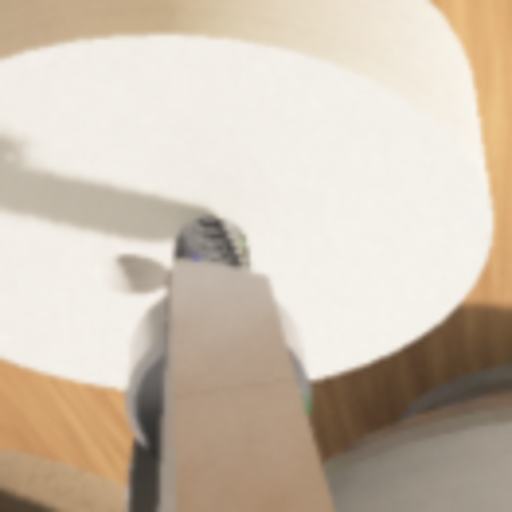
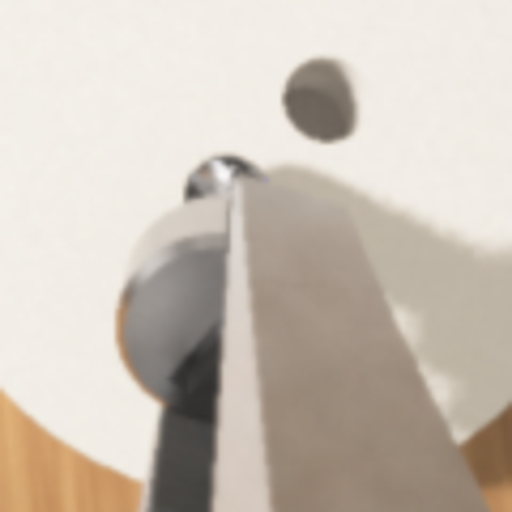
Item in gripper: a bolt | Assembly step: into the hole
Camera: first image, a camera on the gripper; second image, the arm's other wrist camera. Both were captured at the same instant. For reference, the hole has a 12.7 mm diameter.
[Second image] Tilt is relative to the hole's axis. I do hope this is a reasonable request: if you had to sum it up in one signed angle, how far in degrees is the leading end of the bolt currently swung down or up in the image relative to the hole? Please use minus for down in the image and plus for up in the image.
+29°
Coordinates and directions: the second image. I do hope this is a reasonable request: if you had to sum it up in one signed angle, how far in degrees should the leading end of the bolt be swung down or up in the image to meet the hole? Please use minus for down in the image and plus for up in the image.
-29°
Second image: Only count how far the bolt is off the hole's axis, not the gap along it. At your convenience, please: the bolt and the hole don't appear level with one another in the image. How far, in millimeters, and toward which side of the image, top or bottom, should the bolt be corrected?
Toward the top, 14 mm
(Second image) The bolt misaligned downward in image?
Yes
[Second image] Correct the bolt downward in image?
No
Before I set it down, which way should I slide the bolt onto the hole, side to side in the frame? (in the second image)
Right
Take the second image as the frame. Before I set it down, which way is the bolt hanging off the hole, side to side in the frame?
Left
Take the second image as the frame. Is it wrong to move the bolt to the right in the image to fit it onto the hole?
No
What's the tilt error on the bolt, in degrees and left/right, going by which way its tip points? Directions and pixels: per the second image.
5° right
